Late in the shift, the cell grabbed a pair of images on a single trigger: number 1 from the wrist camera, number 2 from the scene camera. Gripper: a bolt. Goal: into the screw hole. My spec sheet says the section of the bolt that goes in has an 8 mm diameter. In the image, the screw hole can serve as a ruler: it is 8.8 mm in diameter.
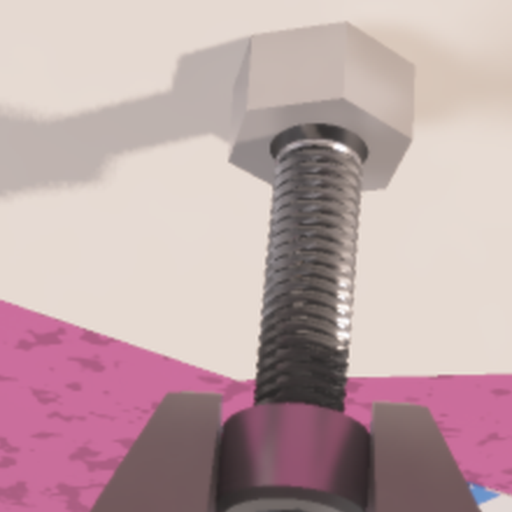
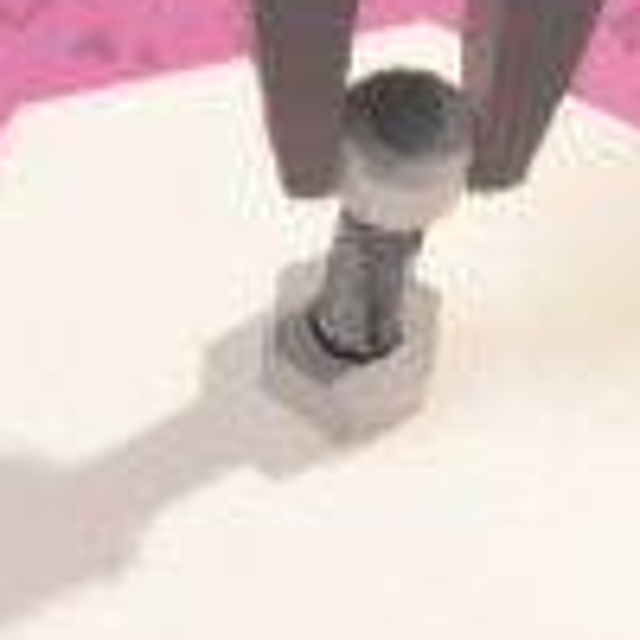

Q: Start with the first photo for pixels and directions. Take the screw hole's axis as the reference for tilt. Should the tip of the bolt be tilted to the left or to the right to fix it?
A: The tip should be tilted to the left.
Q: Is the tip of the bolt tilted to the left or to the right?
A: The tip is tilted to the right.
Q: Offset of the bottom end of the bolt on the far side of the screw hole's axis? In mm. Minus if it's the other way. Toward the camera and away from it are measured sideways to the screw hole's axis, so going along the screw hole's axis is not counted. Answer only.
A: 0.0
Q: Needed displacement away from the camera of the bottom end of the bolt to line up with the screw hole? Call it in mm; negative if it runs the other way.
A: 0.0
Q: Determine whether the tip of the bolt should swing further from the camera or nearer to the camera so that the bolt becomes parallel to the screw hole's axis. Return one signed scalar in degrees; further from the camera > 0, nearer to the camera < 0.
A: -1
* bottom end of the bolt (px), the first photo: (319, 162)
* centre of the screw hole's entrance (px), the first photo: (319, 151)
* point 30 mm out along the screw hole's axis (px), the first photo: (303, 461)
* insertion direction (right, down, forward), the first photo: [0.04, -0.93, 0.37]
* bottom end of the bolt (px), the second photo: (359, 314)
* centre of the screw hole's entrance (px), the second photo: (356, 320)
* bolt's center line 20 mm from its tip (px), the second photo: (386, 206)
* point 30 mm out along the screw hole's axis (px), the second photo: (408, 163)
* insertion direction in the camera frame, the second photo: [-0.08, 0.53, 0.85]
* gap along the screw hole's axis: 1.2 mm
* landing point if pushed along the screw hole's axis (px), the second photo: (357, 320)
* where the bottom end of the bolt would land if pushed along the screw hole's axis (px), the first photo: (319, 151)
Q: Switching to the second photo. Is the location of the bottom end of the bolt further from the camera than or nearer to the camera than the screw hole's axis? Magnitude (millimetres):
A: 0.1 mm further
